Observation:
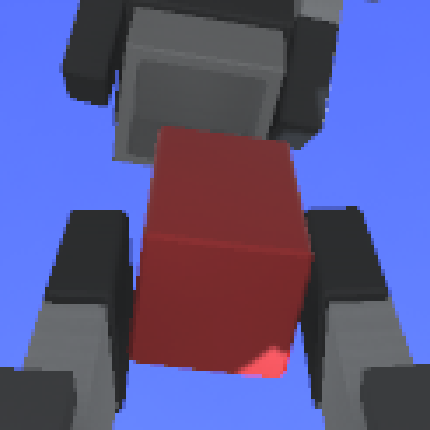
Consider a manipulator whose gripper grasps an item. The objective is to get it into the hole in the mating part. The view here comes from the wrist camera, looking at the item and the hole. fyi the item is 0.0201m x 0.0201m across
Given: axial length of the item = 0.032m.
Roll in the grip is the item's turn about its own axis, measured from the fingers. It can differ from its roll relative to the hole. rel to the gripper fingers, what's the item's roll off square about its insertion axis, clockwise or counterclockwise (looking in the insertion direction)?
clockwise
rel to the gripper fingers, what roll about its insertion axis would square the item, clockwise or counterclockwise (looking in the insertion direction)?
counterclockwise
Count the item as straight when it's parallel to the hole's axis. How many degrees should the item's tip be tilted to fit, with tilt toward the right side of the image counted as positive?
2°
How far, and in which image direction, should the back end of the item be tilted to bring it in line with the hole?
2° to the left
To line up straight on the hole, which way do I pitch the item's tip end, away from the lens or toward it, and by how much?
Toward the lens, 17°
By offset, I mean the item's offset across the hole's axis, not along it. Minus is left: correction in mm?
-4.4 mm
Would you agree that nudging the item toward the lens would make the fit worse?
No
